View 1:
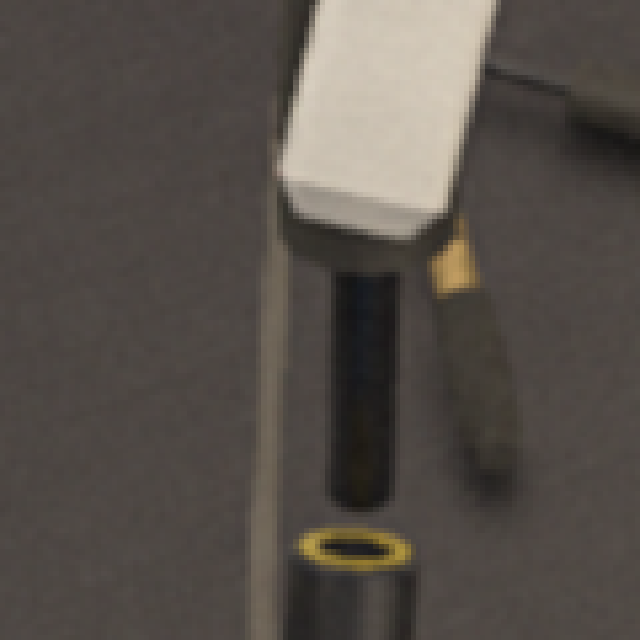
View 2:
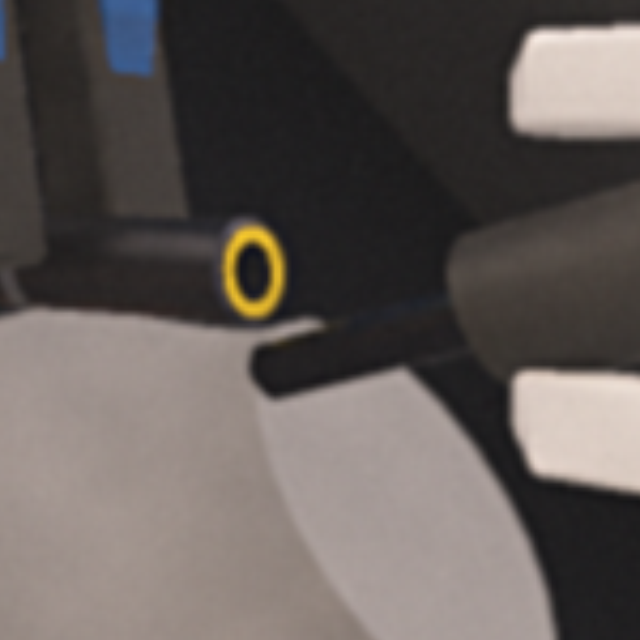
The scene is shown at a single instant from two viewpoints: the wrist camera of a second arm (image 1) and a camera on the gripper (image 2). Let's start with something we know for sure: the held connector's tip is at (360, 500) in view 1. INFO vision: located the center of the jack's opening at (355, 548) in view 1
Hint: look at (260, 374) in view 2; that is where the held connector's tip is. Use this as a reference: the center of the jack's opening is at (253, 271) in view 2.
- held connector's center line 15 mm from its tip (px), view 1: (366, 275)
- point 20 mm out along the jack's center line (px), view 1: (382, 195)
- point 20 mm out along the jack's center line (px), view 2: (524, 284)
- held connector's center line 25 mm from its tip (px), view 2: (604, 282)
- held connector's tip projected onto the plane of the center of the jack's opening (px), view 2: (253, 373)
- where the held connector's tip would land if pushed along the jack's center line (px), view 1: (359, 510)
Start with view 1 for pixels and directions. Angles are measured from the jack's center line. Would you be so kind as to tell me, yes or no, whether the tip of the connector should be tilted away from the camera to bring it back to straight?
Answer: No
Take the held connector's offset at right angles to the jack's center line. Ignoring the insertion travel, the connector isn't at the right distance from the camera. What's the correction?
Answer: Bring it closer to the camera.
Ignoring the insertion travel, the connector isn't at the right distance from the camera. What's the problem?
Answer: It's too far from the camera.
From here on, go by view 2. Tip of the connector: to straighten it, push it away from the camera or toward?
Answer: Away
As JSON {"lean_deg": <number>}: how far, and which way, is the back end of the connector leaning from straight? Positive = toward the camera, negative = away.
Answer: {"lean_deg": -2}
